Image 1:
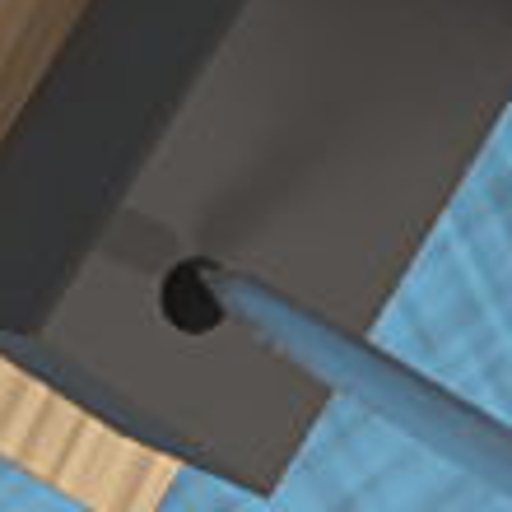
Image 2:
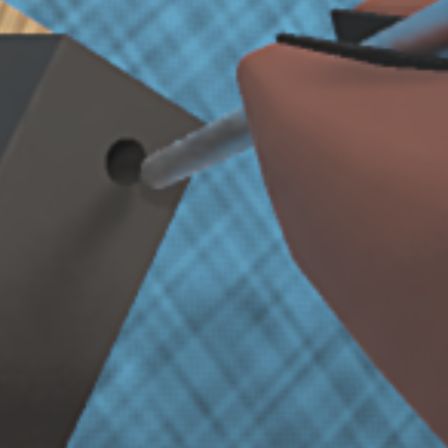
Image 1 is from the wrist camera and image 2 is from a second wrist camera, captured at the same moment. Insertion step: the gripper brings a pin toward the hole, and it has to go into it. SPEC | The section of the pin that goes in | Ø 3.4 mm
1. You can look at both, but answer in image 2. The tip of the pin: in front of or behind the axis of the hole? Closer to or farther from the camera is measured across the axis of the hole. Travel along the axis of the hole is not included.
Behind
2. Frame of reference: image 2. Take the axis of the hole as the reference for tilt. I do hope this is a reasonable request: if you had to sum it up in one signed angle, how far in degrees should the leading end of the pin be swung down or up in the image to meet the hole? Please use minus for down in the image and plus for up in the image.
+12°
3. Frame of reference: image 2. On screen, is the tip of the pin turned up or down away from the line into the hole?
down
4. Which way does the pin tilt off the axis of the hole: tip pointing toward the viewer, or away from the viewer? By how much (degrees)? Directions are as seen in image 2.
16° away
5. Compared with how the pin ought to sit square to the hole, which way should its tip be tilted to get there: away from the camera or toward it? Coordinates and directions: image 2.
Toward it
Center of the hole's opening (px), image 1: (196, 295)
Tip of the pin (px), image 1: (201, 271)
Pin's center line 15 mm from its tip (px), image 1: (349, 363)
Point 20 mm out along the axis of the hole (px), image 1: (349, 334)
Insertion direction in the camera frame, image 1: [-0.40, -0.17, 0.90]
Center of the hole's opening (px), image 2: (126, 161)
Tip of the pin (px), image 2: (141, 179)
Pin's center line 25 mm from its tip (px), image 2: (230, 135)
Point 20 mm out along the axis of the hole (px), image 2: (239, 181)
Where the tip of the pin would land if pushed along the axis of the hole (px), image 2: (132, 177)
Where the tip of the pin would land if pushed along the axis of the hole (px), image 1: (189, 268)
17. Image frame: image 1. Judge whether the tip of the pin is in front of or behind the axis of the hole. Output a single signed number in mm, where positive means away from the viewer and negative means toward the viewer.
-1
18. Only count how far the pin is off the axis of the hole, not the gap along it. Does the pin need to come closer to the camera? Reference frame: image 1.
No.
